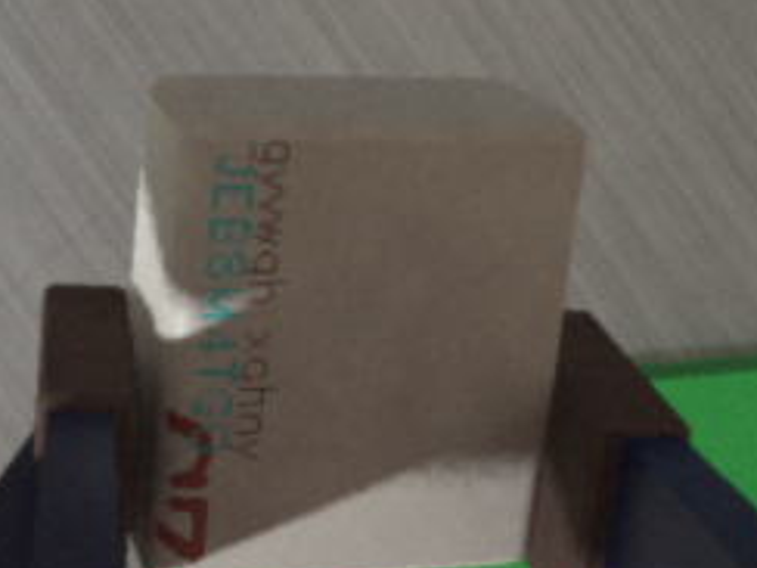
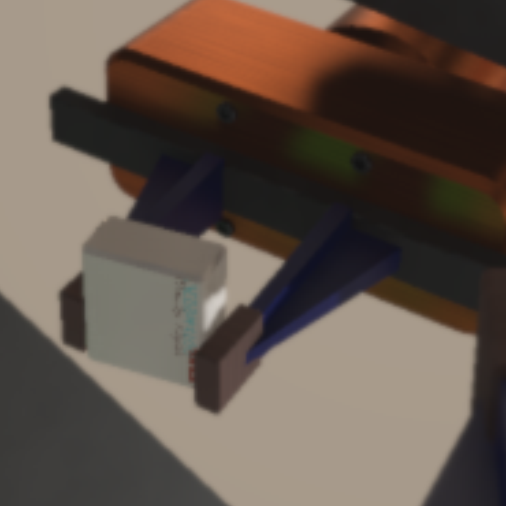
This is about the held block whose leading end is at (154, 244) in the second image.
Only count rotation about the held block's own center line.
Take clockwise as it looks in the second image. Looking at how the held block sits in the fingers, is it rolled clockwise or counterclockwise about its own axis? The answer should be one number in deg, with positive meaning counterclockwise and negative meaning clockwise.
10

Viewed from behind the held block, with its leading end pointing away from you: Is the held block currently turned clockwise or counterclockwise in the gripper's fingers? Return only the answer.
clockwise

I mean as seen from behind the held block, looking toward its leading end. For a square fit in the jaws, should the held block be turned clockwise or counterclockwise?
counterclockwise
